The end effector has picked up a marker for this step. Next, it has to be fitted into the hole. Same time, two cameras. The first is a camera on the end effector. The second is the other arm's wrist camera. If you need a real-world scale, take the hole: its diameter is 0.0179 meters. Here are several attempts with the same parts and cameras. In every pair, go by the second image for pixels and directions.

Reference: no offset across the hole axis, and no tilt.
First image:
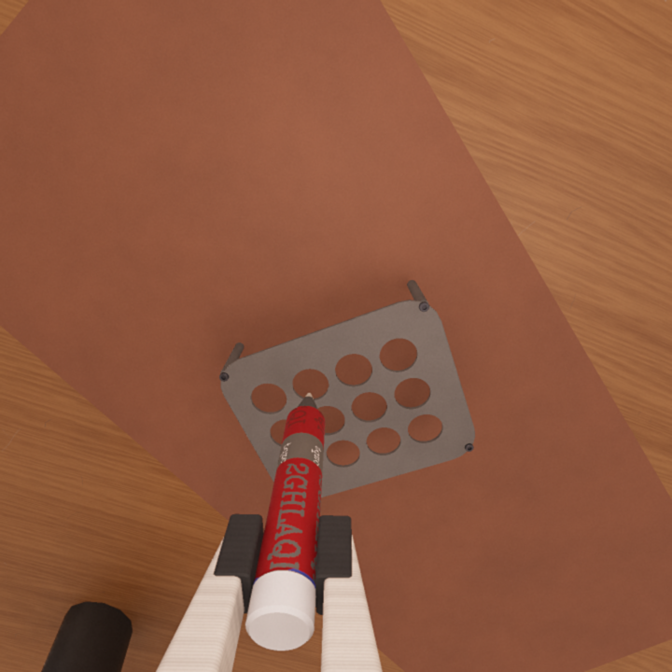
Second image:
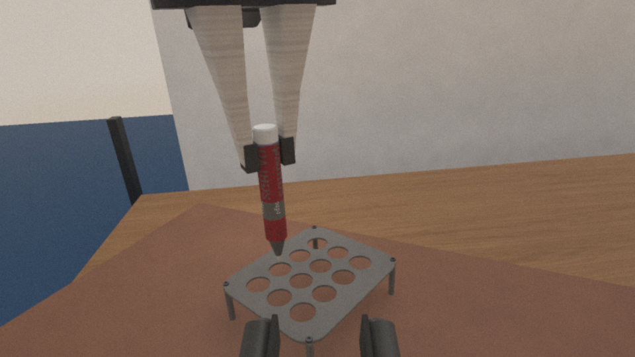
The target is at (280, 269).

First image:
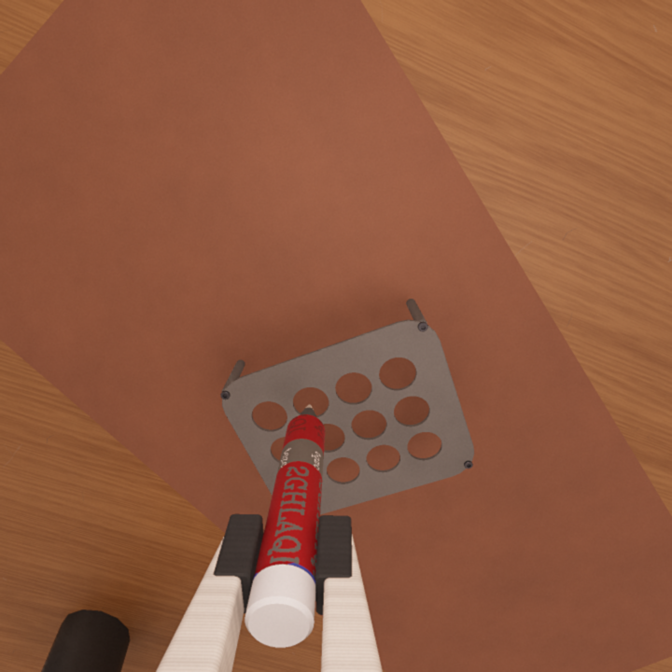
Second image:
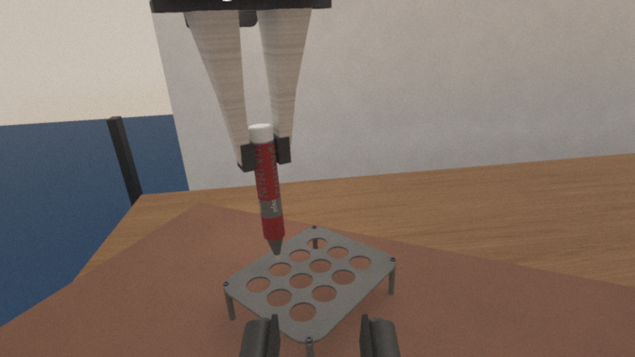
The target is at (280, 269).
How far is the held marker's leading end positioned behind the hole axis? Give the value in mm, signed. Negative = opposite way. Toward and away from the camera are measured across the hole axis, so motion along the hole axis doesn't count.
2.6

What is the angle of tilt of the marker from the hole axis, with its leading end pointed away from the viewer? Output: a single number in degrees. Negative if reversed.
-3

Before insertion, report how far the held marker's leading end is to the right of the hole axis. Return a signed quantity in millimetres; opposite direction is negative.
-1.0

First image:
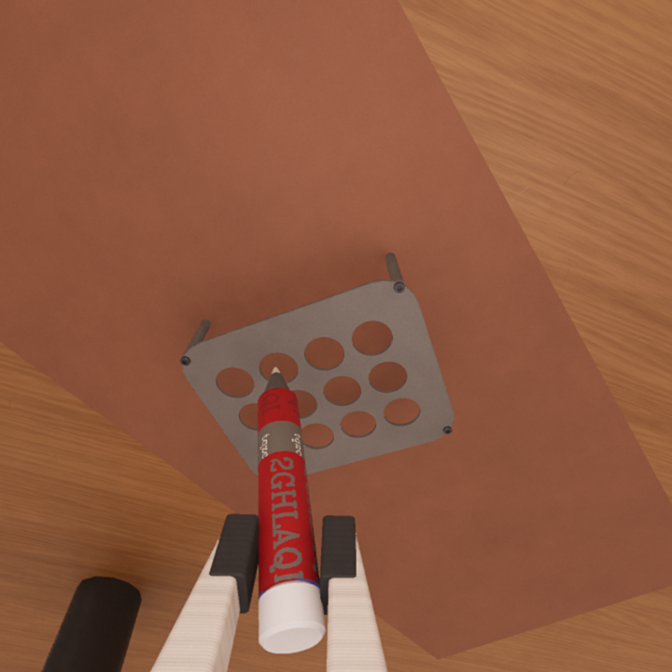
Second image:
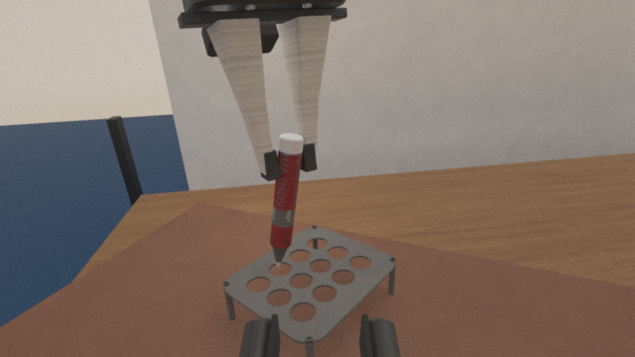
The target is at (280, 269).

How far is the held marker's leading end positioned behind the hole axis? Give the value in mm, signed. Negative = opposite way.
1.2

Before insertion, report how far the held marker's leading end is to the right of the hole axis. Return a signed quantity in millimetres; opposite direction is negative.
-1.5

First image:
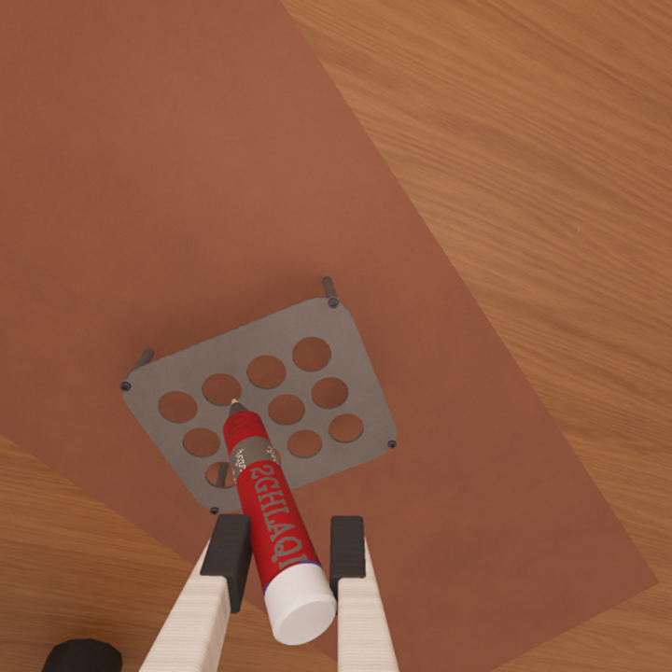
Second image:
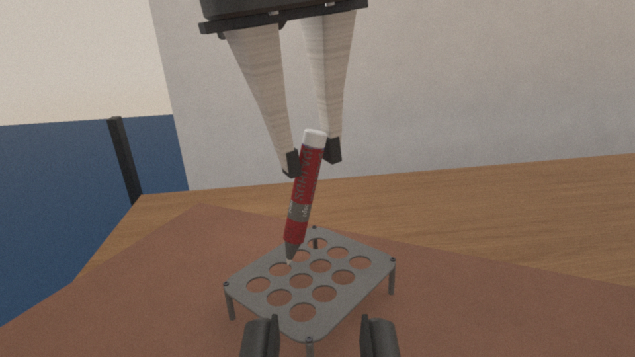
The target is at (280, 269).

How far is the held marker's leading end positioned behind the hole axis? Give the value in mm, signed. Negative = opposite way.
-1.1

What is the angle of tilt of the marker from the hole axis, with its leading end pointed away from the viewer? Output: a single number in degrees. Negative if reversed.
-6

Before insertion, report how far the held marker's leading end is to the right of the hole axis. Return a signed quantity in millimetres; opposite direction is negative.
6.5

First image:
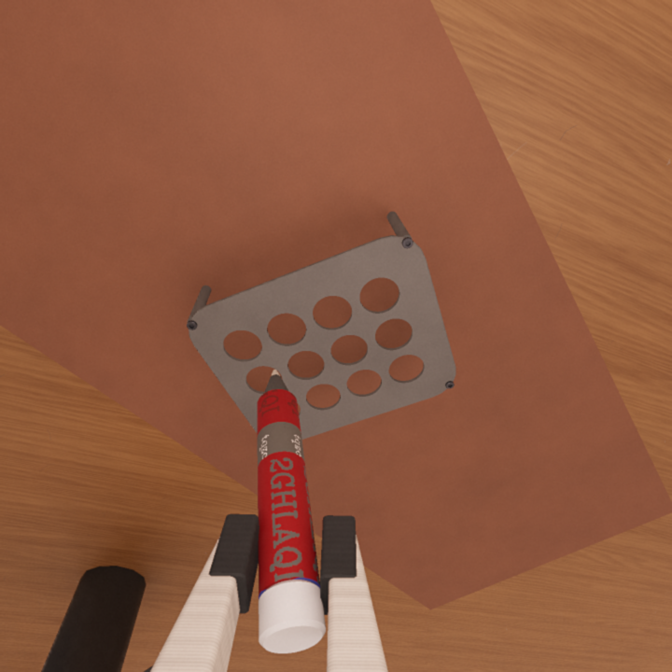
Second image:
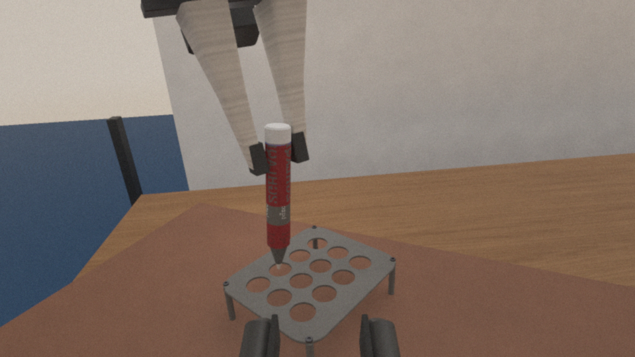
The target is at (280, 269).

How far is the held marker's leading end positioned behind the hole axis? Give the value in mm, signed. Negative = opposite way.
-15.1

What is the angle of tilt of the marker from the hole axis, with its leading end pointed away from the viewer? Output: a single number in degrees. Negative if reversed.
-2
